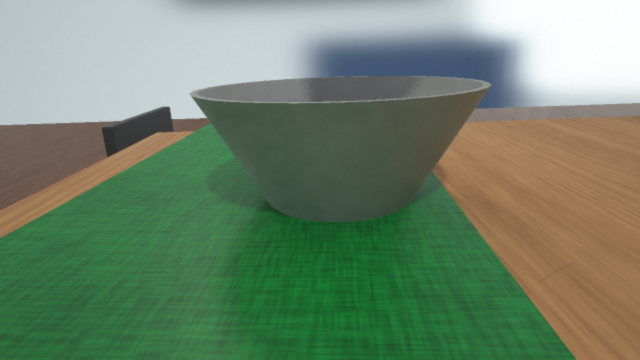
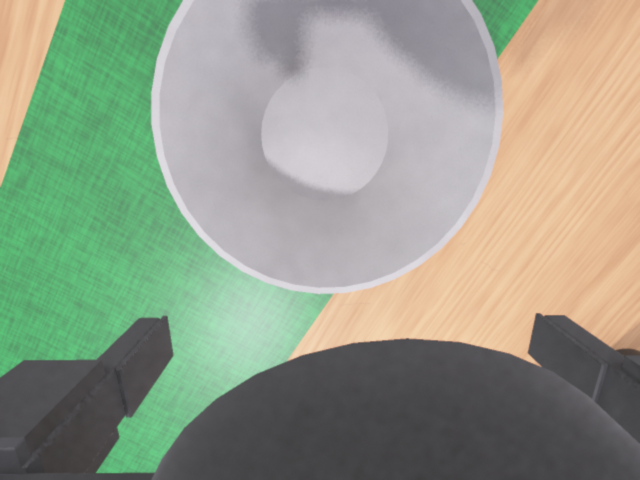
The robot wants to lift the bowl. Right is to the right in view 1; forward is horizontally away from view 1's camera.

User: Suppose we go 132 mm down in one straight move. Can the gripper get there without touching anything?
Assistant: No.
